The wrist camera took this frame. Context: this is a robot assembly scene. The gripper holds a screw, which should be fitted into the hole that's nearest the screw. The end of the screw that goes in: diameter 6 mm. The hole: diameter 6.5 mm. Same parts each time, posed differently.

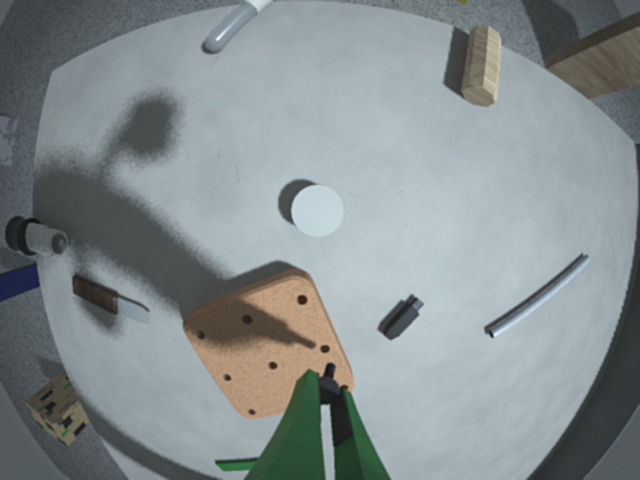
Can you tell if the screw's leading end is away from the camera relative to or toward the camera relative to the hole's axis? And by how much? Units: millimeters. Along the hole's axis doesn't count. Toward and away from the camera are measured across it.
away, 2.2 mm
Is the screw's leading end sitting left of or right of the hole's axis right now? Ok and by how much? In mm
right, 2.4 mm
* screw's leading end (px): (330, 366)

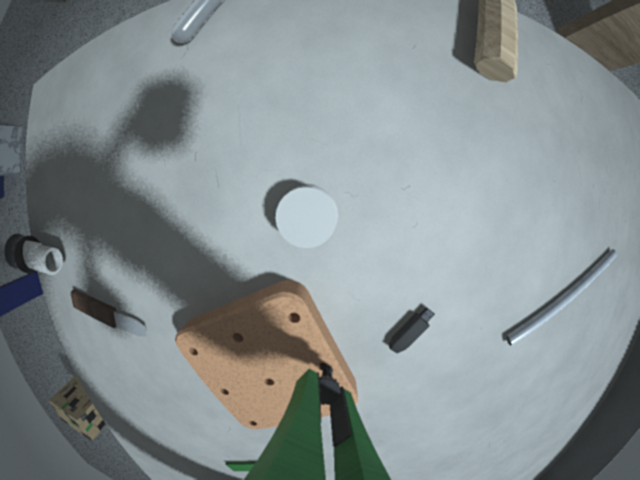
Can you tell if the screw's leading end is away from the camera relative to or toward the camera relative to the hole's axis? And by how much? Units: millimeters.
away, 1.1 mm
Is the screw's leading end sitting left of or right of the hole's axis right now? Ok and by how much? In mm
right, 2.7 mm
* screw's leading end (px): (327, 369)

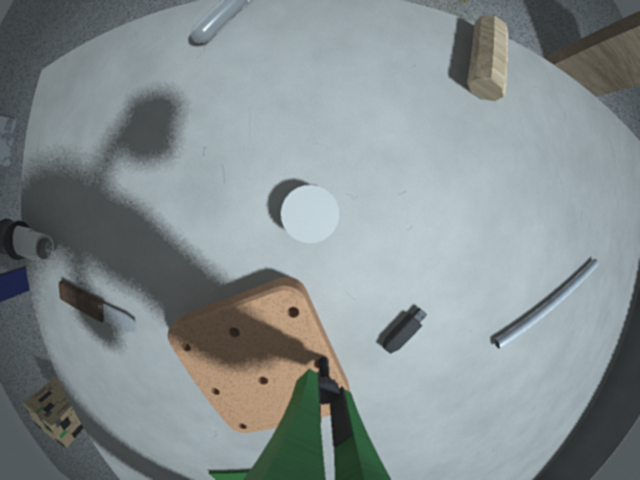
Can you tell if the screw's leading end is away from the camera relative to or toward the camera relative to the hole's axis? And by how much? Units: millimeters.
toward, 3.3 mm
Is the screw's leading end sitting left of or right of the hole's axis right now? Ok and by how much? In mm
right, 2.8 mm
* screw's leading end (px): (323, 360)

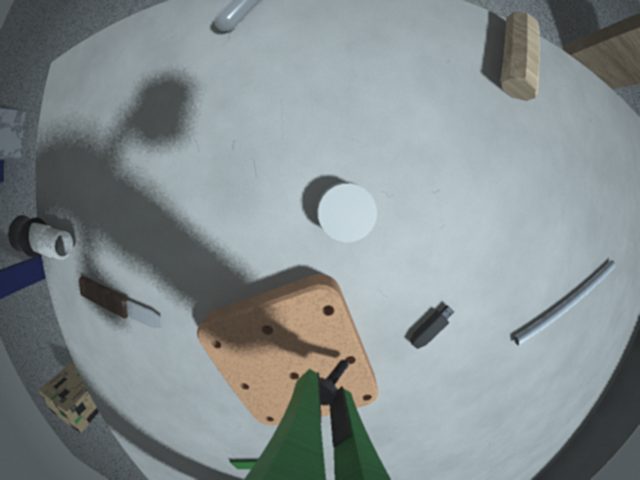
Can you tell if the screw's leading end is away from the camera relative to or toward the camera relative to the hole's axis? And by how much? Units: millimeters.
toward, 3.3 mm
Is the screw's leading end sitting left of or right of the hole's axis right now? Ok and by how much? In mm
left, 3.6 mm
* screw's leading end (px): (344, 363)

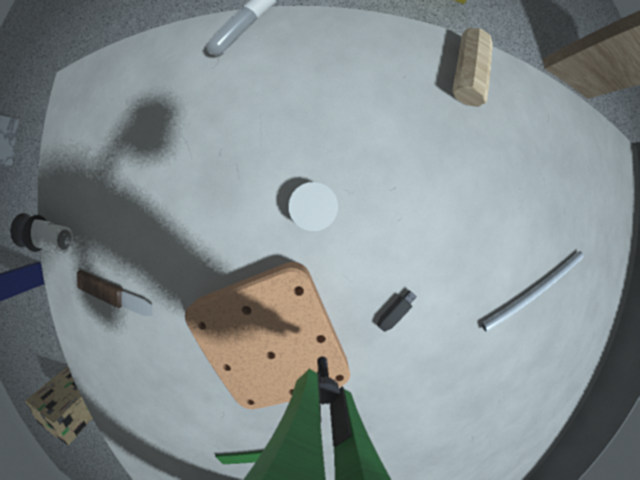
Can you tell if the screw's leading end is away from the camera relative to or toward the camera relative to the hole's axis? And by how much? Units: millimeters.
0.0 mm
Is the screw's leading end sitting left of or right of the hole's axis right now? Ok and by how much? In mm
0.0 mm
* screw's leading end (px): (322, 360)

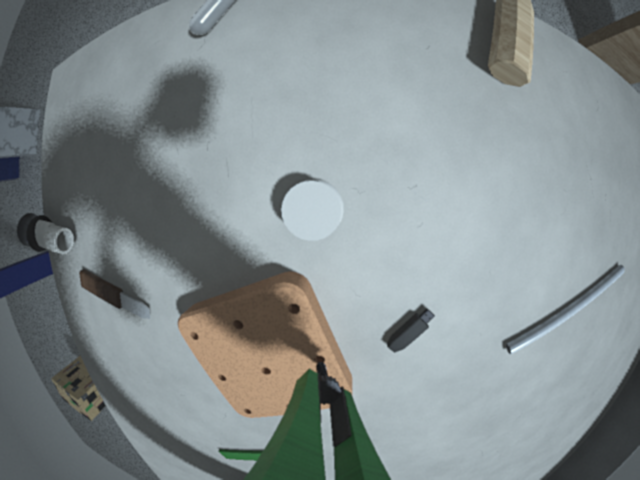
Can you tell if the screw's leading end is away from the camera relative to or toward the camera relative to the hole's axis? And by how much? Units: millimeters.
away, 1.5 mm
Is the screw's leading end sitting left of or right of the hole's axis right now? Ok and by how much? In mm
right, 1.2 mm
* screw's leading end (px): (320, 366)

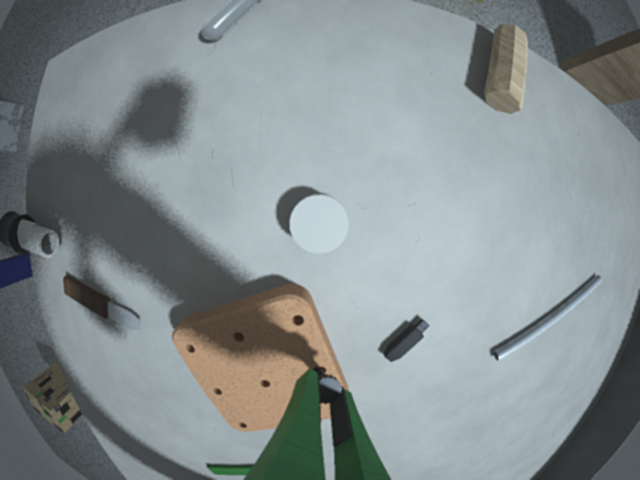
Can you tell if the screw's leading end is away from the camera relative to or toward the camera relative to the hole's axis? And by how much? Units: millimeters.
toward, 2.0 mm
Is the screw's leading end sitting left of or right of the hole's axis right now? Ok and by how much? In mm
left, 2.1 mm
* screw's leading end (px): (317, 371)

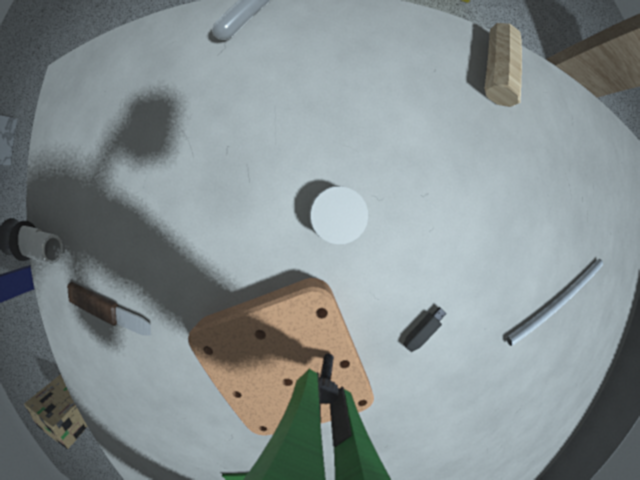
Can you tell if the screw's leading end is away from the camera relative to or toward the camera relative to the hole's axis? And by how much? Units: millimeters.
toward, 8.2 mm
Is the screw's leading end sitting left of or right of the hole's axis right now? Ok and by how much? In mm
left, 8.3 mm
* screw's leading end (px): (328, 356)
